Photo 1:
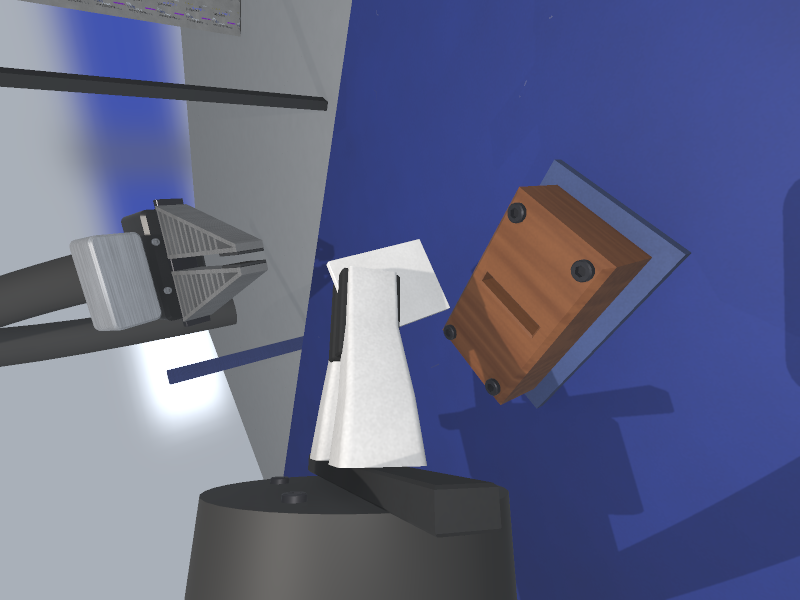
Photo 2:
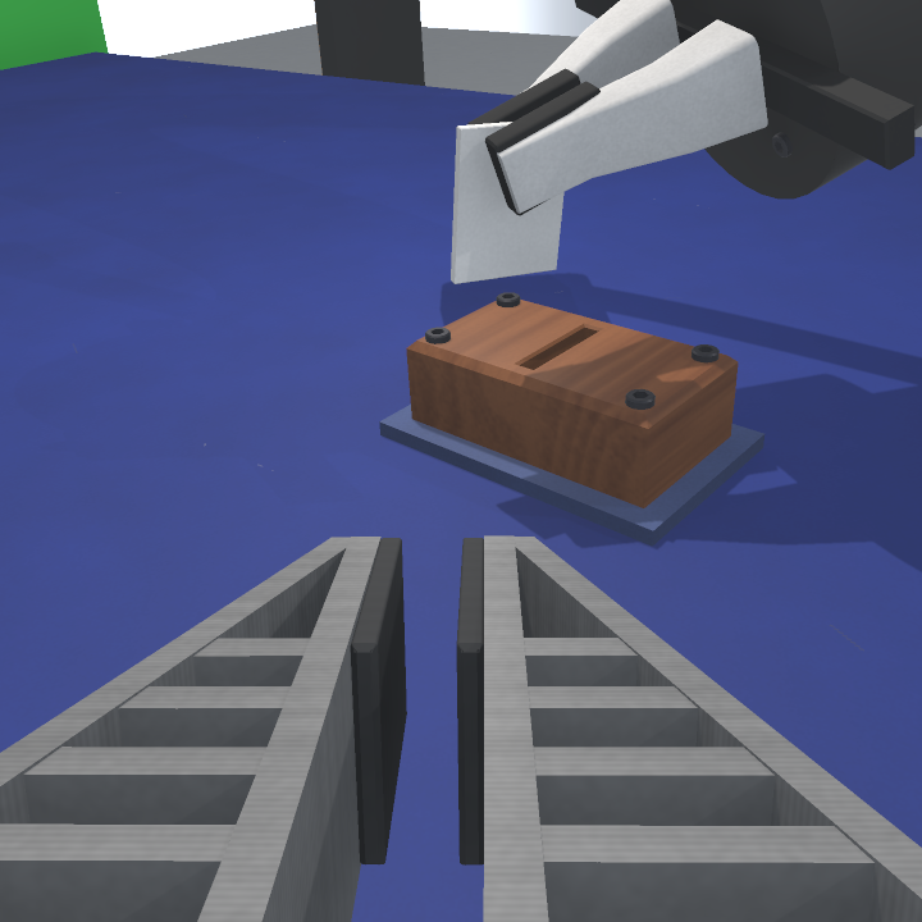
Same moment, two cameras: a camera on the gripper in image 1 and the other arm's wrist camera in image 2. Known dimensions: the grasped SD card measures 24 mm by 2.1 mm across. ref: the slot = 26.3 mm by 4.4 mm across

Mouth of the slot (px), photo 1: (507, 302)
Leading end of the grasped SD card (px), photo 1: (433, 274)
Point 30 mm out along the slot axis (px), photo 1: (438, 322)
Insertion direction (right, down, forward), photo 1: [0.82, -0.19, 0.55]
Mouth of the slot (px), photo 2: (559, 345)
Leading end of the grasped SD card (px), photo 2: (504, 275)
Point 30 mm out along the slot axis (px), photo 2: (560, 219)
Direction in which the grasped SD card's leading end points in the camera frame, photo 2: [-0.04, 0.83, 0.55]
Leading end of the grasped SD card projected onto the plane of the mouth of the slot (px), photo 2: (506, 367)
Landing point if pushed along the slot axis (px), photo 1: (481, 264)

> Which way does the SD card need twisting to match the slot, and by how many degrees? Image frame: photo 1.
Counterclockwise, 25°

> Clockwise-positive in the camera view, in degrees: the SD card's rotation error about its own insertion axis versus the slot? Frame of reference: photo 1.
25°

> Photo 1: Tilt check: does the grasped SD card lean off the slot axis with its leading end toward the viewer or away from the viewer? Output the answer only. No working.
Toward

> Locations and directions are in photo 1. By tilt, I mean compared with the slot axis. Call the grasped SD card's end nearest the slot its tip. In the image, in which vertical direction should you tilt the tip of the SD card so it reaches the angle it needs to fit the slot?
Down

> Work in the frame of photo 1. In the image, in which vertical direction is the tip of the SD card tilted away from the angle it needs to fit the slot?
Up

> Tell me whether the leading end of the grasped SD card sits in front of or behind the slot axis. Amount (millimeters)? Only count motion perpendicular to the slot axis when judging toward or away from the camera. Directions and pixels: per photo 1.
7.3 mm behind

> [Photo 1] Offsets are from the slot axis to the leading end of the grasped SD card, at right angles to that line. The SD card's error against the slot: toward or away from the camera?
Away
